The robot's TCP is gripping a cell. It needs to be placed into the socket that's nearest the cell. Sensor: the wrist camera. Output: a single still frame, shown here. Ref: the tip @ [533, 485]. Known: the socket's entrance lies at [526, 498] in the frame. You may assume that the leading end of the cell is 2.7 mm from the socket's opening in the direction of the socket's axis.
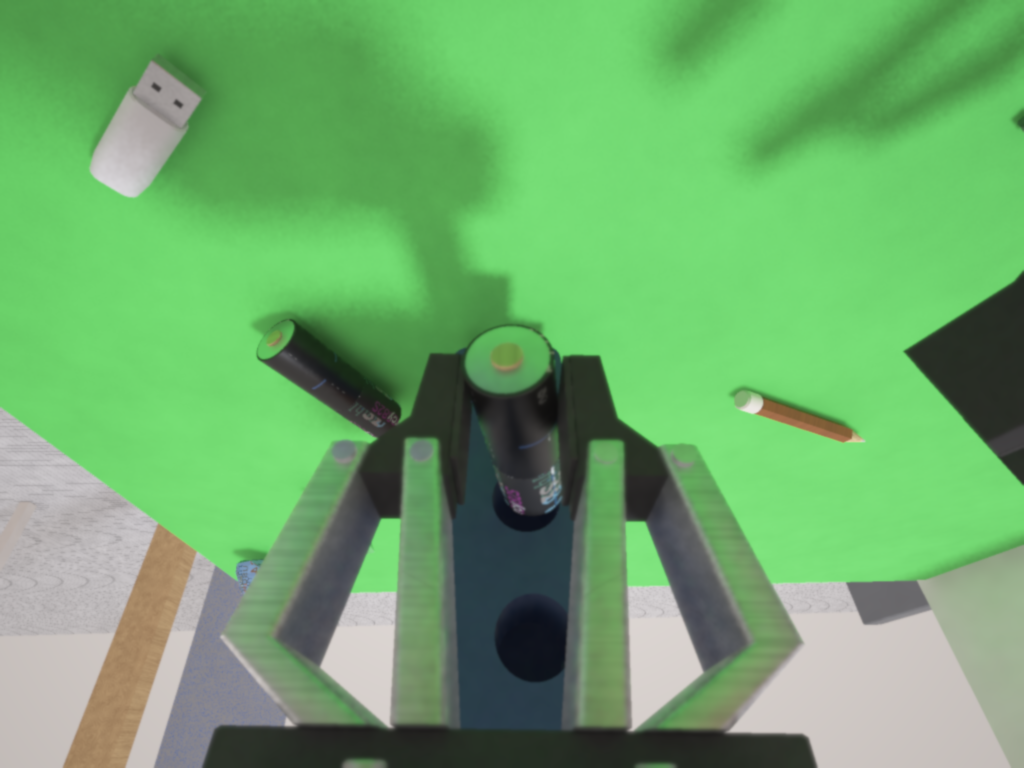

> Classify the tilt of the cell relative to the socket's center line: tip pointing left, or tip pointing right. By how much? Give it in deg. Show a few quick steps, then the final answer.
Tip at [533, 485]
50 mm back along its center line: [516, 406]
If it were straight, that would be at [540, 403]
The difference has a component of 23.1 px left
At about 3.91 px/mm, that's 23.1 / 3.91 = 5.9 mm
Its back end leans asin(5.9 / 50) = 7° that way, so its tip points right
So: right, 7°

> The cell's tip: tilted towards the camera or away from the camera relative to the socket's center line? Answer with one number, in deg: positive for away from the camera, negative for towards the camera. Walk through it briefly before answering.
Tip at [533, 485]
50 mm back along its center line: [516, 406]
If it were straight, that would be at [540, 403]
The difference has a component of 3.9 px towards the camera
At about 3.25 px/mm, that's 3.9 / 3.25 = 1.2 mm
Its back end leans asin(1.2 / 50) = 1° that way, so its tip points away from the camera
So: 1

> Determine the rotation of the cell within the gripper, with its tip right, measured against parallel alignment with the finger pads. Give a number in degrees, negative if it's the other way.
7

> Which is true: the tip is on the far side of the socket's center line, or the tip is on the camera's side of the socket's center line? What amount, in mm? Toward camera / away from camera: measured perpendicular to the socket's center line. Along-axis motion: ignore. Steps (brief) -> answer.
Tip at [533, 485], socket at [526, 498]
Gap along the axis ≈ 2.7 mm
Pushed straight in, it lands at [532, 489]
Its miss has a component of 9.9 px away from the camera
Scale that way ≈ 2.76 px/mm
Offset = 9.9 / 2.76 = 3.6 mm
So: far side, 3.6 mm

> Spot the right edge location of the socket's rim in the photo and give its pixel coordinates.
[560, 501]

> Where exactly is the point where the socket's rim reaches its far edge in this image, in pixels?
[528, 467]

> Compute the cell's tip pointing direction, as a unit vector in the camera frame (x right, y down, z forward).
[0.12, 0.57, 0.81]

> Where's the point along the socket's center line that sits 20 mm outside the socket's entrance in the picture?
[527, 472]
